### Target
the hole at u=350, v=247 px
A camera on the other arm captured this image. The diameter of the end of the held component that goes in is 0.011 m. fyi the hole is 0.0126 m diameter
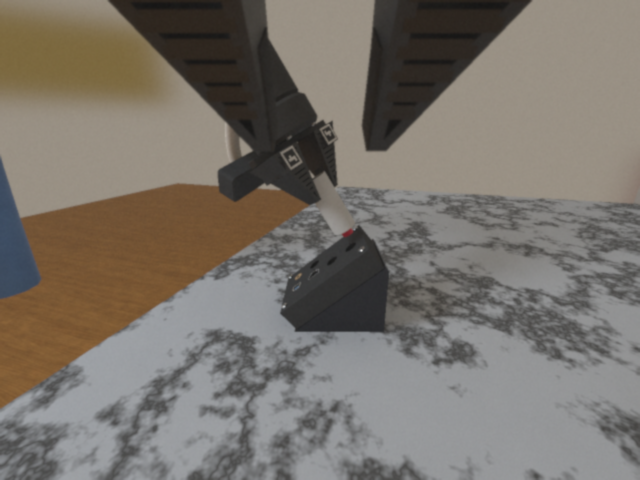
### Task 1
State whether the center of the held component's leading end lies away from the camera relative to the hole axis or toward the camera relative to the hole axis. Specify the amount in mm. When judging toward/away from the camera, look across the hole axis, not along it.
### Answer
Can't tell exactly from this view: probably between 4.0 mm away and 16.0 mm away. A closer look or another angle would help.
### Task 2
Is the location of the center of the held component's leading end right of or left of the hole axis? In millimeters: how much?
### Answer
right, 6.3 mm
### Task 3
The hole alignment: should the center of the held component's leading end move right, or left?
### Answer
left
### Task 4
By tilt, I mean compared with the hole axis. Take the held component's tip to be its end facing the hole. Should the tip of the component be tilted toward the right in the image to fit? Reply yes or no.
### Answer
yes
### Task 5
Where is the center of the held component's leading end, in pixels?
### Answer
(348, 233)
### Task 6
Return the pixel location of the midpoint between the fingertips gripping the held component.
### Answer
(324, 195)
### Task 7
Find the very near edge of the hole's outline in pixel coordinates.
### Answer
(352, 248)
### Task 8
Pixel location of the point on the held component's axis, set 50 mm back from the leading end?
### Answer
(320, 189)
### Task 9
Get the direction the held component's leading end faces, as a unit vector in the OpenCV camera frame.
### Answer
[0.53, 0.81, 0.26]
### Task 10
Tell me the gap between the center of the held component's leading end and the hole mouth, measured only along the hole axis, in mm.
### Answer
9.2 mm
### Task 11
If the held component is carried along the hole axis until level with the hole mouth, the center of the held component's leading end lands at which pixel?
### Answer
(354, 240)
